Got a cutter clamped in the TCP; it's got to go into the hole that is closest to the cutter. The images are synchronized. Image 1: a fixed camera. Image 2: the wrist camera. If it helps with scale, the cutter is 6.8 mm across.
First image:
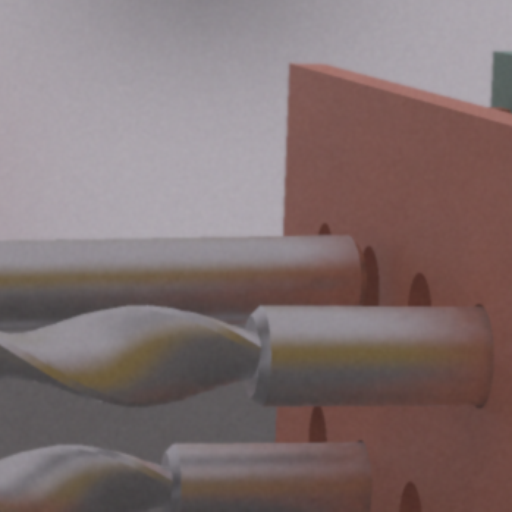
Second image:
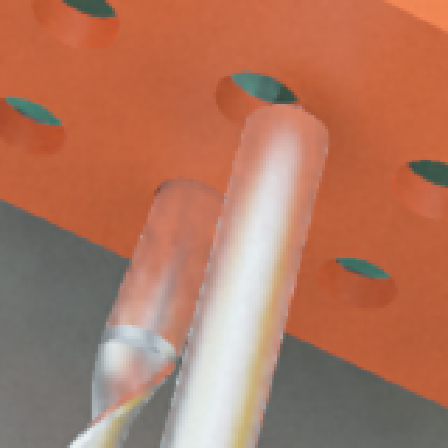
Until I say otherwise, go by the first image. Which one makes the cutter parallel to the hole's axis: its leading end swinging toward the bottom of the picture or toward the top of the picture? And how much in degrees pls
down, 1.5°

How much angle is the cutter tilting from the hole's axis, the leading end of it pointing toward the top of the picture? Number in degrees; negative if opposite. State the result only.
+1.5

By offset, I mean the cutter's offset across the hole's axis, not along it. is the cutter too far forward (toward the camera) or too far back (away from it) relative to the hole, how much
too far forward, 2.8 mm

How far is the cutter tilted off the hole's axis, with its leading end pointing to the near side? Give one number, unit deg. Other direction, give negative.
-5.0

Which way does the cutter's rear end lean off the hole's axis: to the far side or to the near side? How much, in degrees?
near side, 5.0°

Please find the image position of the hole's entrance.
[368, 290]

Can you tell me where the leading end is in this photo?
[355, 277]

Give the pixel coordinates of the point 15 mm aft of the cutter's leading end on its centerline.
[172, 281]

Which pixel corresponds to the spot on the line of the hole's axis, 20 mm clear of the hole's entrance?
[122, 289]

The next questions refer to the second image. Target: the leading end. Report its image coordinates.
[288, 126]

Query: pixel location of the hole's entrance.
[258, 104]

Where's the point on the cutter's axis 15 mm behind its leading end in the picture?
[248, 287]

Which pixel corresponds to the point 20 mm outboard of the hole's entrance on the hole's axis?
[182, 306]

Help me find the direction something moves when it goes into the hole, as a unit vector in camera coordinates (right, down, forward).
[0.32, -0.87, 0.38]

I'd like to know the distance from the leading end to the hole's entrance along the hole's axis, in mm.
1.8 mm

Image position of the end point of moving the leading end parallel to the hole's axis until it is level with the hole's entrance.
[294, 109]

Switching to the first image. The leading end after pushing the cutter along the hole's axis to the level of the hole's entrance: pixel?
[377, 277]
